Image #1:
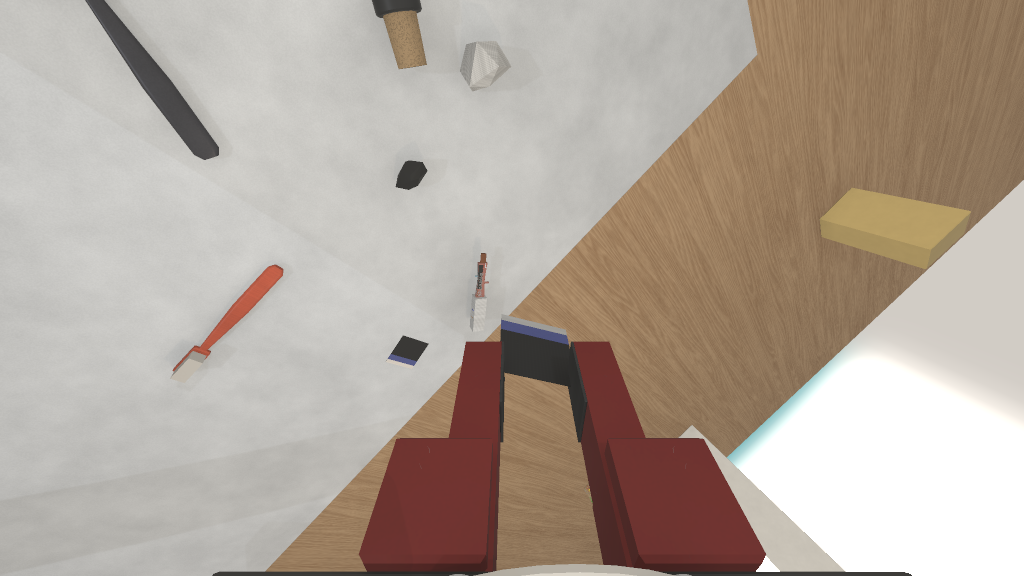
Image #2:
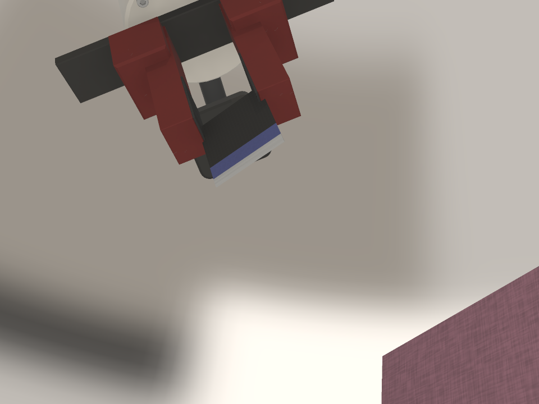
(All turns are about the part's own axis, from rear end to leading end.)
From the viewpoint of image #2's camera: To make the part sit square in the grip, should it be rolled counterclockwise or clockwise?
Clockwise
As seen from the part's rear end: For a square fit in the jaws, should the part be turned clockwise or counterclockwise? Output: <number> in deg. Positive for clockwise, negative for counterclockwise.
-17
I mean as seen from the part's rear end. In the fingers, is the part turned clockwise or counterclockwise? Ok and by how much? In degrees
Clockwise, 17°
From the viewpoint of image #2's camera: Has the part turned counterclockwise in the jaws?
Yes
